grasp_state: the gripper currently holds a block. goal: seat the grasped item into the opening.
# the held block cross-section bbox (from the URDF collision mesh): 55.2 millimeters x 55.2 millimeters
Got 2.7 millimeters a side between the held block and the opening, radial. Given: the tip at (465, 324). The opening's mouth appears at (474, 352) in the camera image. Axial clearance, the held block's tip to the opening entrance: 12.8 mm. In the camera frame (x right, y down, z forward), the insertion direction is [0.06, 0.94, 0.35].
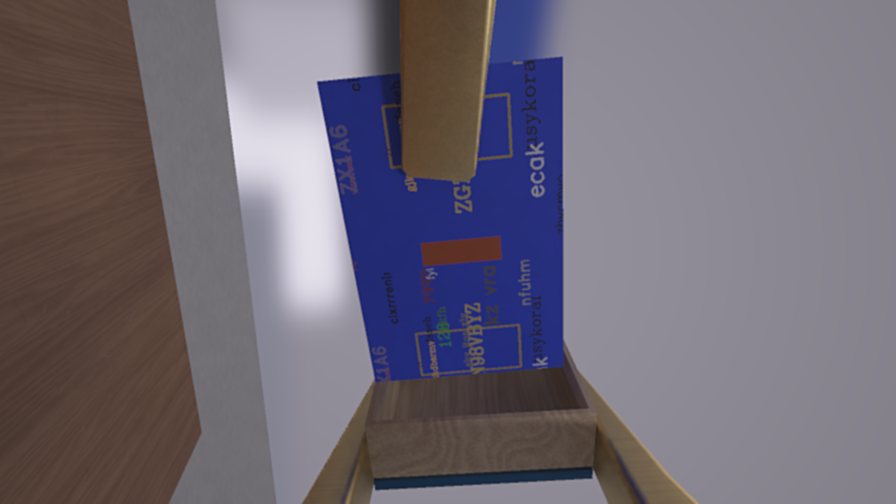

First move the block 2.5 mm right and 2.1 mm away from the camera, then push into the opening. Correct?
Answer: Not yet. Swing the block's back end 2.0° right, pivoting on its tip. Then make that move, and push it straight in.

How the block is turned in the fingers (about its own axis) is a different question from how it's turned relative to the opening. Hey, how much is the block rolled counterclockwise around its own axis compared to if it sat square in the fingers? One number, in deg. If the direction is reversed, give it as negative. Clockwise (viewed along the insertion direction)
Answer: 4.1

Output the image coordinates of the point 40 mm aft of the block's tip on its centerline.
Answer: (455, 216)

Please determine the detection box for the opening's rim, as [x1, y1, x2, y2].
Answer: [378, 307, 580, 415]

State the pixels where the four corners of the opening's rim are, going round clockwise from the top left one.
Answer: (400, 315), (540, 307), (580, 404), (378, 415)

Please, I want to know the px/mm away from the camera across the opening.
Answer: 1.6

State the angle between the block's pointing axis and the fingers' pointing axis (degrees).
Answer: 9.9°

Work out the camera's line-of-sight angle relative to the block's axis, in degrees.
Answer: 58.7°

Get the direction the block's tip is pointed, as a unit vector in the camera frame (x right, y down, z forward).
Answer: [0.09, 0.93, 0.36]

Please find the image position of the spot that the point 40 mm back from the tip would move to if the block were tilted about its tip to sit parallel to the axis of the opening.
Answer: (459, 215)

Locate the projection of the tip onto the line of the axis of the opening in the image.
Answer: (472, 321)

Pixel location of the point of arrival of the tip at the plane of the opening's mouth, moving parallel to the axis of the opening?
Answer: (467, 355)
